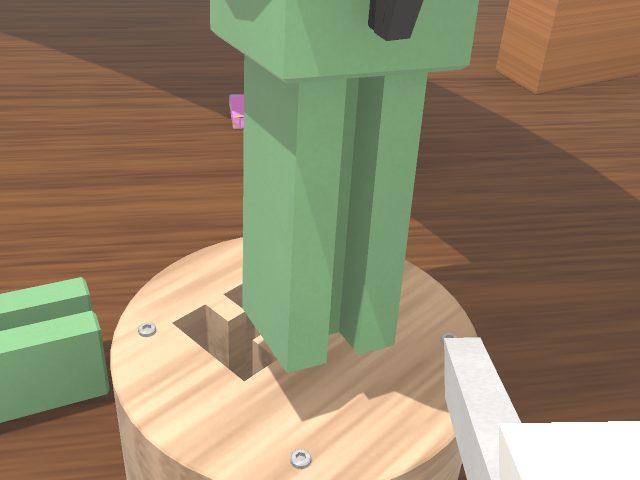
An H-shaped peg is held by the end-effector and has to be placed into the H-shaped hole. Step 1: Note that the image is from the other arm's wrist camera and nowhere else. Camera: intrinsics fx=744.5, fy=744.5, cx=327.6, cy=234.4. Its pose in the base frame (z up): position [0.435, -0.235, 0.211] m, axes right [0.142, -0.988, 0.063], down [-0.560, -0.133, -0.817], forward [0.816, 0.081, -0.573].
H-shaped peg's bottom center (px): (316, 329)
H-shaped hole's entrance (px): (249, 325)
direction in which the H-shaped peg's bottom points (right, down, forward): [-0.06, 0.89, 0.46]
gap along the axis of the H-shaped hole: 13 mm
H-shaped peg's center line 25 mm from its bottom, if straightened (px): (322, 236)
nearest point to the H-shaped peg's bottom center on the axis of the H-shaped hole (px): (249, 283)
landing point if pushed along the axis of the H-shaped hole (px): (313, 371)

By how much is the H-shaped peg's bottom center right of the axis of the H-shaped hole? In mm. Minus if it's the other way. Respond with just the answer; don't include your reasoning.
15

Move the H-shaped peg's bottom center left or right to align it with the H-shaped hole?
left

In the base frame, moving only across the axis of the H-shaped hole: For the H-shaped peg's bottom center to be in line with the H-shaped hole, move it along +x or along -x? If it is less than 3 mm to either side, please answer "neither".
+x

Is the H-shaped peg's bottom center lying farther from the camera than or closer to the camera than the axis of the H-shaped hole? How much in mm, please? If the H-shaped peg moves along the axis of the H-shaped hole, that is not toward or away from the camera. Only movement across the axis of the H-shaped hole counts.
15 mm closer

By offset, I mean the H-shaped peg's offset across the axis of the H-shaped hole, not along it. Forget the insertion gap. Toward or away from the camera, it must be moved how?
Away from the camera

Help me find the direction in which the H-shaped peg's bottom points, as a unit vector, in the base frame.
[-0.13, -0.02, -0.99]

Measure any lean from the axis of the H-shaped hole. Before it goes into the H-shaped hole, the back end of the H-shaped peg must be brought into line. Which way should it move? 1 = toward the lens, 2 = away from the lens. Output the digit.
1

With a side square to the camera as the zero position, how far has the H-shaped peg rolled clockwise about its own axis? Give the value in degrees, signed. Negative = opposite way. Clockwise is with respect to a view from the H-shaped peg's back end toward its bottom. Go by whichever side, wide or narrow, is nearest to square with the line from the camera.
-27.6

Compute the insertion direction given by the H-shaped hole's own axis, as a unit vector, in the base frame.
[0.00, 0.00, -1.00]

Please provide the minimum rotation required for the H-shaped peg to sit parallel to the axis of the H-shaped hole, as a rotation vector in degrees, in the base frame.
[1, -7, 0]

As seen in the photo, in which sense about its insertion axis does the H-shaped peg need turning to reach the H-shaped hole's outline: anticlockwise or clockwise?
anticlockwise

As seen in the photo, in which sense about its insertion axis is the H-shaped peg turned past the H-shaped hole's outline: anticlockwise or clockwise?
clockwise
